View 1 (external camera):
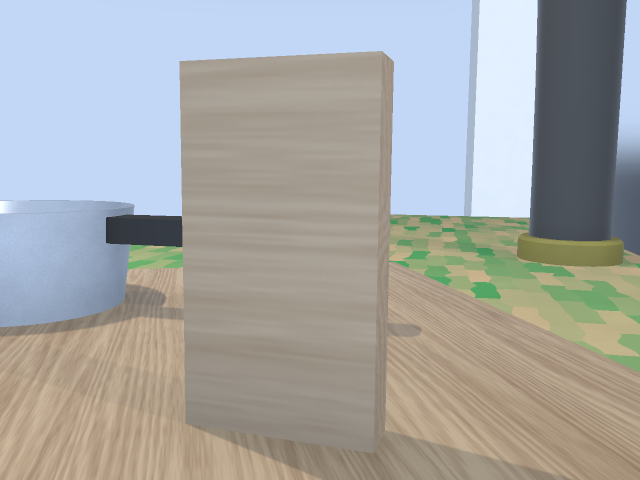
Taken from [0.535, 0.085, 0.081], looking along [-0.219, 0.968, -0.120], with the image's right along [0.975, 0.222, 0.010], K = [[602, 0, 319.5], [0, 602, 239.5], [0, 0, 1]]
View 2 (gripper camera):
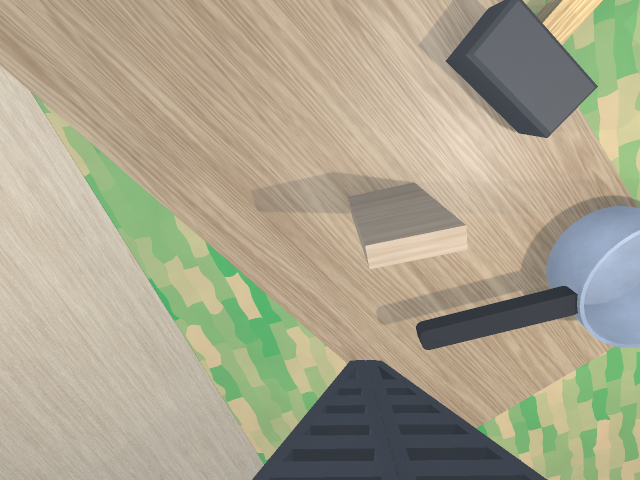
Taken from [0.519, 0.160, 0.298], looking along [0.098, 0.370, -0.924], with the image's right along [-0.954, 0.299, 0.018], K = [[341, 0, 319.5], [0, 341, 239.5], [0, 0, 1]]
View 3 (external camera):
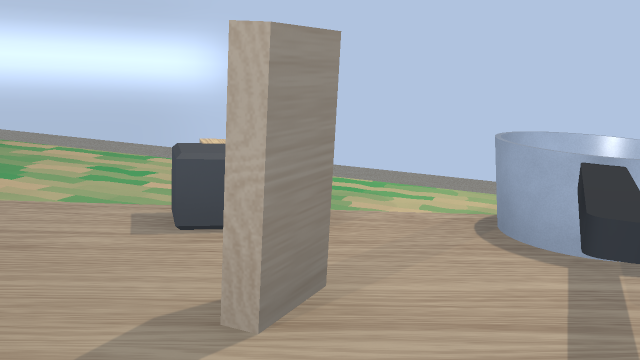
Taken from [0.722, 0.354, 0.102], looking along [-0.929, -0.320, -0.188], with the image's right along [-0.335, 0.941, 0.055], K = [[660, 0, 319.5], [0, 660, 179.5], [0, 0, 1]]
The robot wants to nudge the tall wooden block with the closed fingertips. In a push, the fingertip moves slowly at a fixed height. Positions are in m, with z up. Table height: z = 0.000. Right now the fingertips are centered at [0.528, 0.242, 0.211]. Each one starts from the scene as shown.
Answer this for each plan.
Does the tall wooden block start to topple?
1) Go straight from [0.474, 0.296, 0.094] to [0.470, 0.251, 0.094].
Yes.
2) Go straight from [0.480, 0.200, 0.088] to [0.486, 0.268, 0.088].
Yes.
